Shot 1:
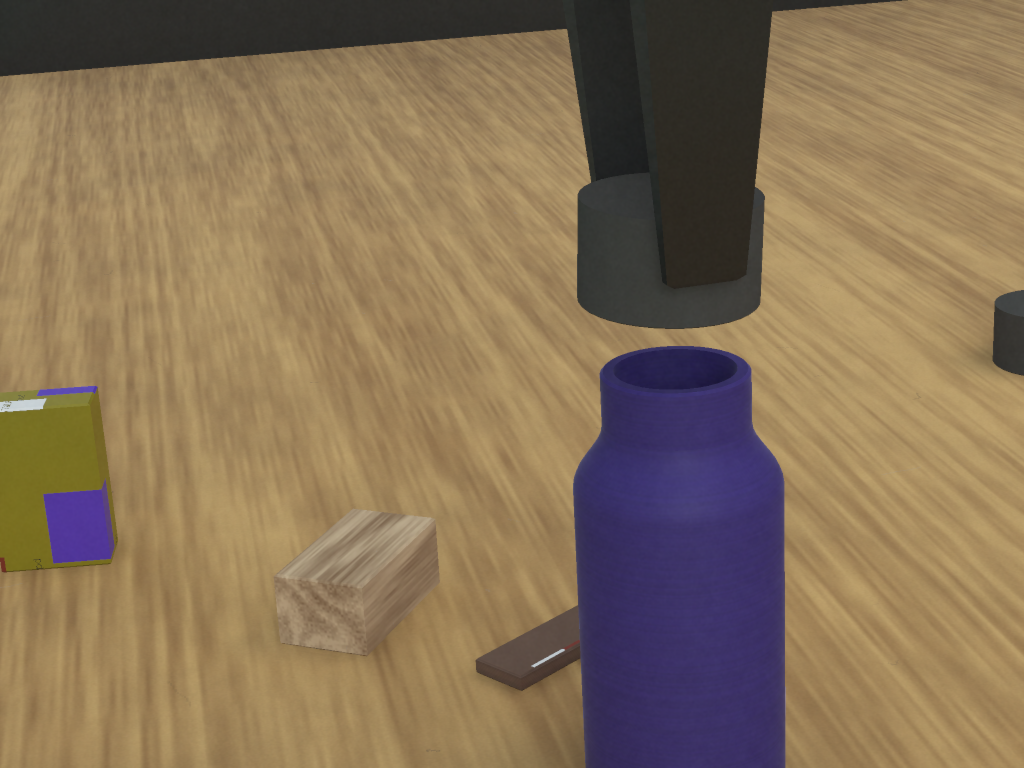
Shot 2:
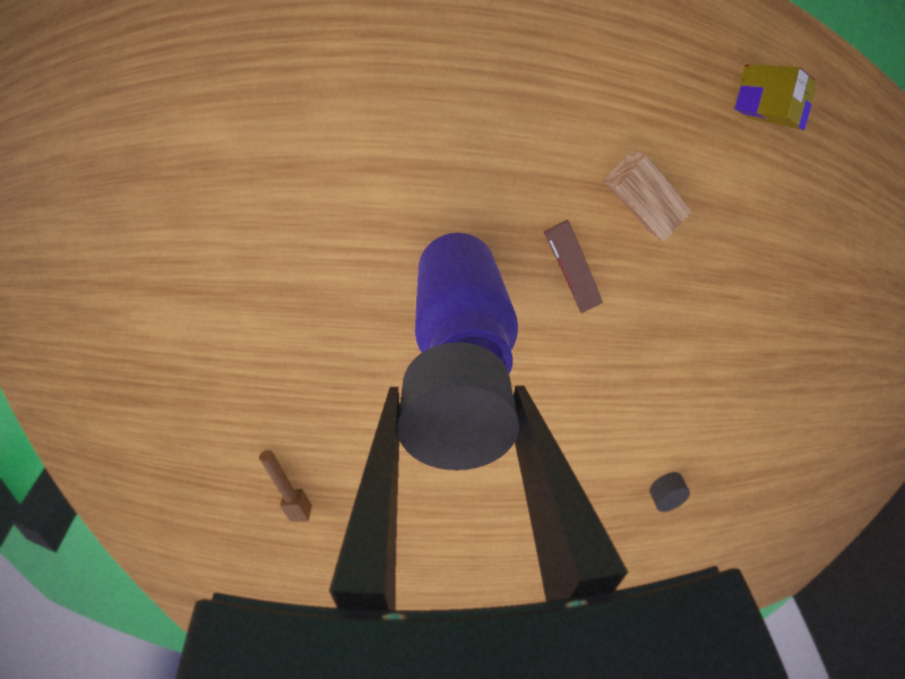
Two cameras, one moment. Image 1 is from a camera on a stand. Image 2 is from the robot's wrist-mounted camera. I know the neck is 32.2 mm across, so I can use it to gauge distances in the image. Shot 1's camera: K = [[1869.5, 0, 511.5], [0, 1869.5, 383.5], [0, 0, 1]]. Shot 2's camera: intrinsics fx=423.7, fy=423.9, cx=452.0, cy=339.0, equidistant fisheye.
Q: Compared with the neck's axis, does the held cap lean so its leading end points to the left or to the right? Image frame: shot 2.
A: right
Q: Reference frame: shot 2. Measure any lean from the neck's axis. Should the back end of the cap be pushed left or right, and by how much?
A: Right, 2°
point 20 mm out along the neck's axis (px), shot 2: [477, 398]
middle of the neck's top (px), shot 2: [472, 365]
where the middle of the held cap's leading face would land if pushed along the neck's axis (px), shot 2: [453, 357]
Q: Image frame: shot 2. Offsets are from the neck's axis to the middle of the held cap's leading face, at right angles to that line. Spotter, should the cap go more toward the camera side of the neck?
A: No
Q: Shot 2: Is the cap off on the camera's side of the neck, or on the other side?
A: the camera's side
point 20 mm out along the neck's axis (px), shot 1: [673, 278]
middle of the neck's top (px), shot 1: [675, 368]
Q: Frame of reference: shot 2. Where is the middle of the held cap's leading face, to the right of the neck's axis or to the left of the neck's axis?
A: left
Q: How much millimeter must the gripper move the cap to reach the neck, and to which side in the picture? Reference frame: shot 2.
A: 7 mm to the right
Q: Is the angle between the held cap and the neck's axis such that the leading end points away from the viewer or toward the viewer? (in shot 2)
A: toward
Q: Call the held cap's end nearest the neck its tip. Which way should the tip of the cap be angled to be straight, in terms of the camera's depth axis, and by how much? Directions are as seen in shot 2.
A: Away from the camera, 2°
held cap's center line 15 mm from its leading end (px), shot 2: [457, 416]
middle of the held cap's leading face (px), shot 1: [668, 299]
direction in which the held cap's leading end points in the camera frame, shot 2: [-0.01, -0.55, 0.83]
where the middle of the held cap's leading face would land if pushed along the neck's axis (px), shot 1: [670, 381]
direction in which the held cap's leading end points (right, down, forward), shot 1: [0.01, 0.94, 0.35]
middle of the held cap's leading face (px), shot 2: [456, 386]
